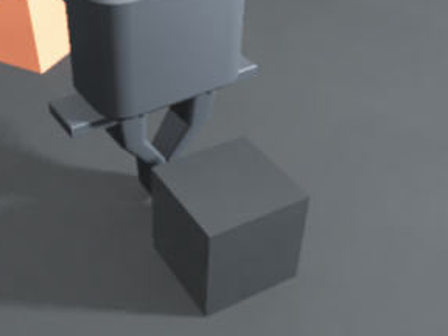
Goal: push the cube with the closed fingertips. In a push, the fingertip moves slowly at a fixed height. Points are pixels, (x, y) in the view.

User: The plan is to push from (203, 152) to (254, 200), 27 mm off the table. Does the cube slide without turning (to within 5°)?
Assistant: No
